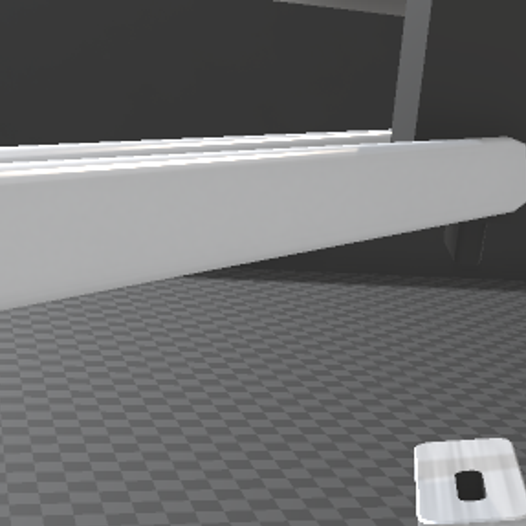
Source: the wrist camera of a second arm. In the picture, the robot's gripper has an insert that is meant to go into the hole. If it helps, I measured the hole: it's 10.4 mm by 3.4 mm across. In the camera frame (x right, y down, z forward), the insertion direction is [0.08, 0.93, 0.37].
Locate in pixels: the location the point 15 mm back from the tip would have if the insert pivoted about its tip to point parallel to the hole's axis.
(455, 113)
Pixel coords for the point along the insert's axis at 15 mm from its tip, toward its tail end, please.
(482, 115)
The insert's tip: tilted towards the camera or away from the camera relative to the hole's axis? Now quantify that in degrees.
7° away
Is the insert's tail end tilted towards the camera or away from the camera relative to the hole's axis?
Towards
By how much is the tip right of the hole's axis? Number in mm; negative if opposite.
0
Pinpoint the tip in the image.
(461, 251)
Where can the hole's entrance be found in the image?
(470, 485)
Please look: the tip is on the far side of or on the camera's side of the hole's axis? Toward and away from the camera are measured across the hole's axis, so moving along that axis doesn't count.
Far side
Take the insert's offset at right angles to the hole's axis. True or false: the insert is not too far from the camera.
False
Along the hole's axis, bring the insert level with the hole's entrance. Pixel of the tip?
(470, 477)
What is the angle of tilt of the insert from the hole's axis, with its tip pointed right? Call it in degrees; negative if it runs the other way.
-11
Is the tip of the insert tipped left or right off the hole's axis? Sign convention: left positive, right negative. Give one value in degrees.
11
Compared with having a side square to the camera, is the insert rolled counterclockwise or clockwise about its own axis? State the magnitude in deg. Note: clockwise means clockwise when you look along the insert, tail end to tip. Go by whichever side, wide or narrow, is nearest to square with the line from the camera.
11° counterclockwise
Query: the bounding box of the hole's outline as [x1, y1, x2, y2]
[454, 470, 486, 501]
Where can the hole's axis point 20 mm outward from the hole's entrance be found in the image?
(463, 321)
